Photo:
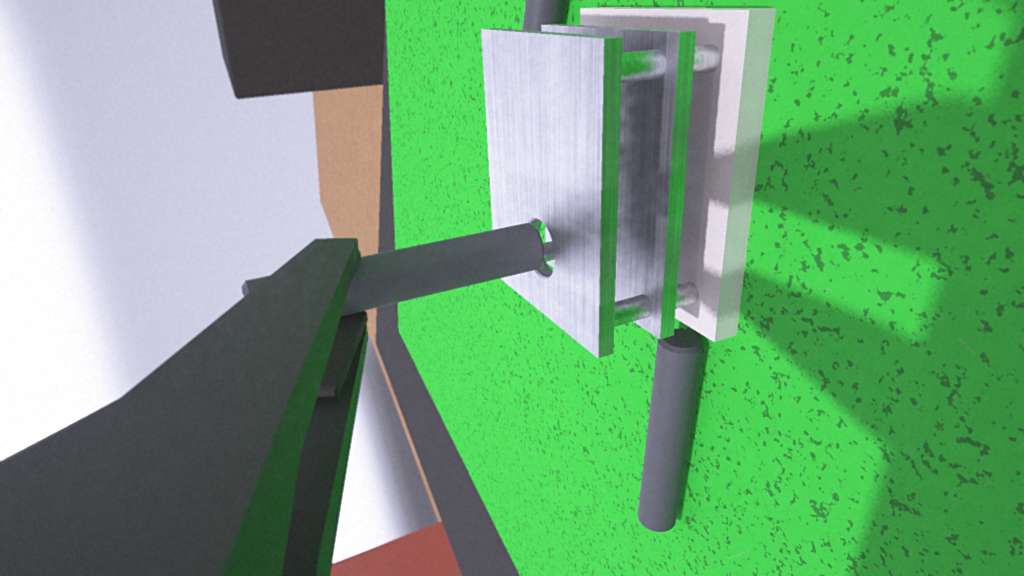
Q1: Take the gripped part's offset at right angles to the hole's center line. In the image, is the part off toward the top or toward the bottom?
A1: Top
